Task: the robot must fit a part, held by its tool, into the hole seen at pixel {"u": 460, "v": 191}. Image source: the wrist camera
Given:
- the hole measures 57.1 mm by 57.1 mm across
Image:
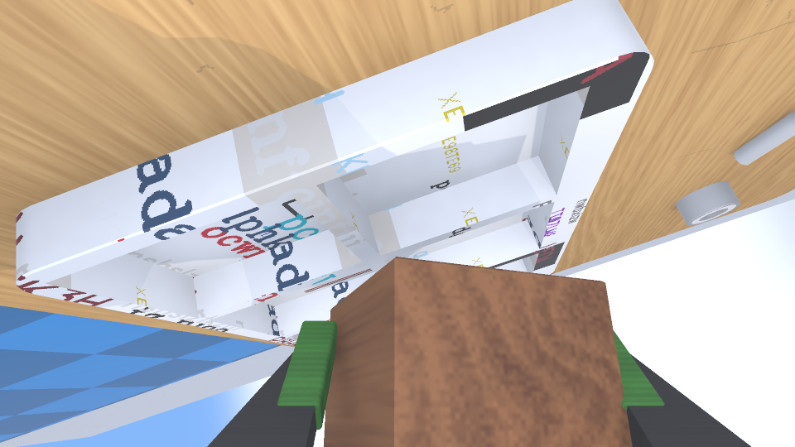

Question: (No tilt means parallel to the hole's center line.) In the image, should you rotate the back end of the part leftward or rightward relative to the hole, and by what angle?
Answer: Rightward, 16°
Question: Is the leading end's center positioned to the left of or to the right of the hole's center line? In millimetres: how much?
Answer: 11 mm left
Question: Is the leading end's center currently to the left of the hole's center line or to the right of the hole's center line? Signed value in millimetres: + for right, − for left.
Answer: -11
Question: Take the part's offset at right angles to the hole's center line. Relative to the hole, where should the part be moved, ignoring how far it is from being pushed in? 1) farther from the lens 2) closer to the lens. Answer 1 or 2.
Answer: 2
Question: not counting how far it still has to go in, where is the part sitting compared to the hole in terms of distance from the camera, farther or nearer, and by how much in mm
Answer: farther, 20 mm
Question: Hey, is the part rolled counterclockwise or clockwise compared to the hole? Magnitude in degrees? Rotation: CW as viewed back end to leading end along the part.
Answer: 33 degrees clockwise
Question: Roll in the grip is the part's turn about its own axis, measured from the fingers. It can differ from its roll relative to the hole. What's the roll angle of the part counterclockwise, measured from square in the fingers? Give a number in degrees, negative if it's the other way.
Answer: -21
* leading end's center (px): (452, 295)
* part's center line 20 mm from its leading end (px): (456, 370)
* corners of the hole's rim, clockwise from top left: (316, 185), (589, 86), (556, 195), (380, 255)
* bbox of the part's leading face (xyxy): [330, 255, 605, 319]
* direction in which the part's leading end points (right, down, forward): [0.00, -0.93, 0.37]
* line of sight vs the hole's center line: 68 degrees
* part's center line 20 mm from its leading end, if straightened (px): (477, 367)
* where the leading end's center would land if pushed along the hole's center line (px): (430, 228)
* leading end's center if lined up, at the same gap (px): (488, 266)
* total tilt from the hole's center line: 16 degrees
